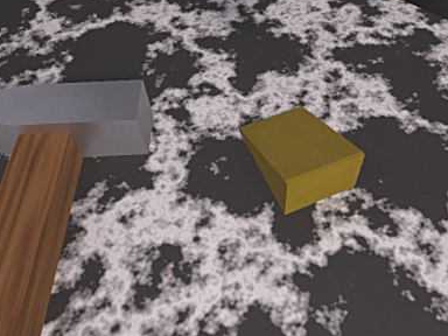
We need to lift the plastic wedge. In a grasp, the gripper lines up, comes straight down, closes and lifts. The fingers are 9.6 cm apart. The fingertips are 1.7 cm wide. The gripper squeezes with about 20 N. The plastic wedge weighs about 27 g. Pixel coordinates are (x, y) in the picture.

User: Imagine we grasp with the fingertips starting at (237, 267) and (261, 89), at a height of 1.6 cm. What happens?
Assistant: It slips out of the fingers as they lift.
